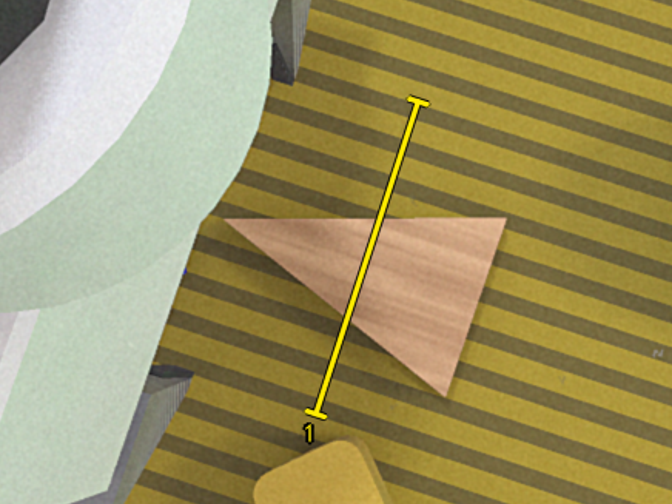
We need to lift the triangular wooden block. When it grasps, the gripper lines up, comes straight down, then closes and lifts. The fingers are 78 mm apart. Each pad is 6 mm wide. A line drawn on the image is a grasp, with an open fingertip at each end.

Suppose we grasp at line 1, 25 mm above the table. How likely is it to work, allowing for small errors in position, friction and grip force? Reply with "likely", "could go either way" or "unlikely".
unlikely
